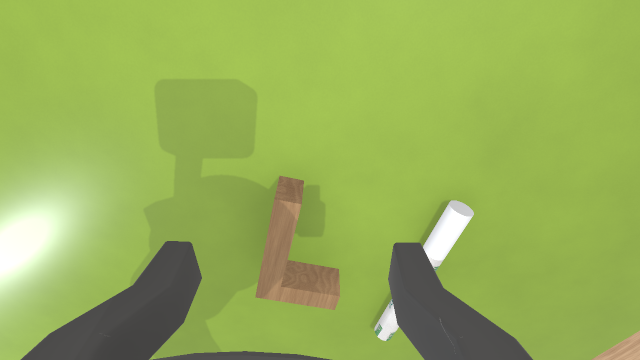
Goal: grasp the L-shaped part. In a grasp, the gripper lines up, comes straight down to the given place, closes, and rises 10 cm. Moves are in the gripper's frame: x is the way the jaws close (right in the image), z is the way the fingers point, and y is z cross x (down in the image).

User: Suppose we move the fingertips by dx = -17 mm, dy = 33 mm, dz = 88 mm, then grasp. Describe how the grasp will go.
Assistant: It's held firmly, and lifts cleanly.
